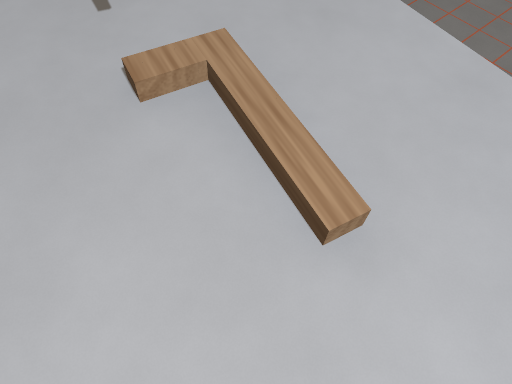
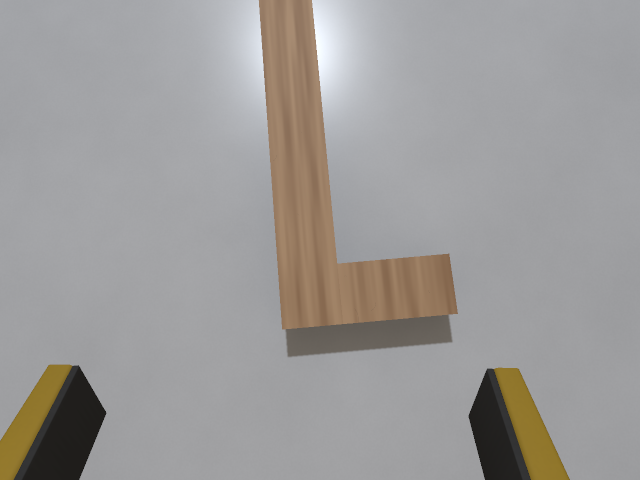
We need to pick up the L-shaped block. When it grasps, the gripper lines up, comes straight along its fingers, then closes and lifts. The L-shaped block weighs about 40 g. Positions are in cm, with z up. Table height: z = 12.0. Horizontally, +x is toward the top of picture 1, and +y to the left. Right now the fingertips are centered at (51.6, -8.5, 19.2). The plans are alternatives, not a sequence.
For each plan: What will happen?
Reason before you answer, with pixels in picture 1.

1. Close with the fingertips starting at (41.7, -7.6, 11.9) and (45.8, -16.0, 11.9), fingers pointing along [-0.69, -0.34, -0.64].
Open fingertips: (180, 153) and (328, 102)
Their height above the table: -0.1 cm
Way in: a finger hits the table at (165, 132).
Answer: A finger hits the table on the way in.

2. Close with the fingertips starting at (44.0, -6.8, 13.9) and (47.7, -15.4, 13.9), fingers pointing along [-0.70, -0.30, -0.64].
Open fingertips: (165, 95) and (321, 54)
Their height above the table: 1.9 cm
Way in: clear.
The fingers overlap it by 0.6 cm from their tips.
Width at the pads: 2.2 cm
Once gripped, the pads press on it about 5° from head-on.
Weight: about 40 g
Center of mass: (242, 107)
The pads can hold that.
Answer: It's held firmly, and lifts cleanly.

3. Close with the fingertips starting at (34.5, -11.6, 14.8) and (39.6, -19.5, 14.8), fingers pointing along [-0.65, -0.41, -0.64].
Open fingertips: (256, 257) and (431, 155)
Their height above the table: 2.8 cm
Way in: clear.
Between the pads: nothing. They close 0.7 cm to the side of it.
Answer: The fingers miss it, and close on air.

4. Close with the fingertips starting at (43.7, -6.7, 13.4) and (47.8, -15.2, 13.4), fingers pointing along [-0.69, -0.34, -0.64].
Open fingertips: (164, 105) and (316, 59)
Their height above the table: 1.4 cm
Way in: clear.
The fingers overlap it by 1.3 cm from their tips.
Width at the pads: 2.3 cm
Once gripped, the pads press on it head-on.
Weight: about 40 g
Center of mass: (242, 107)
The pads can hold that.
Answer: It's held firmly, and lifts cleanly.

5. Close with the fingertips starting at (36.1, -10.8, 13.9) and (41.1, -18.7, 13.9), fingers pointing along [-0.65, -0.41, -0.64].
Open fingertips: (236, 231) and (399, 142)
Their height above the table: 1.9 cm
Way in: clear.
The fingers overlap it by 0.6 cm from their tips.
Width at the pads: 2.2 cm
Once gripped, the pads press on it about 5° from head-on.
Weight: about 40 g
Center of mass: (242, 107)
The pads can hold that.
Answer: It's held firmly, and lifts cleanly.

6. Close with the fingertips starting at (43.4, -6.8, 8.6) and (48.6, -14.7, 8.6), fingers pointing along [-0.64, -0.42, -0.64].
Open fingertips: (178, 165) and (297, 109)
Their height above the table: -3.4 cm
Way in: a finger hits the L-shaped block at (121, 58).
Answer: A finger hits the L-shaped block on the way in.

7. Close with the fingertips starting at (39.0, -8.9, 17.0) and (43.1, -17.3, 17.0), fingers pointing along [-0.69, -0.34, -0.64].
Open fingertips: (189, 125) and (385, 62)
Their height above the table: 5.0 cm
Way in: clear.
Between the pads: nothing. They close 3.6 cm to the side of it.
Answer: The fingers miss it, and close on air.
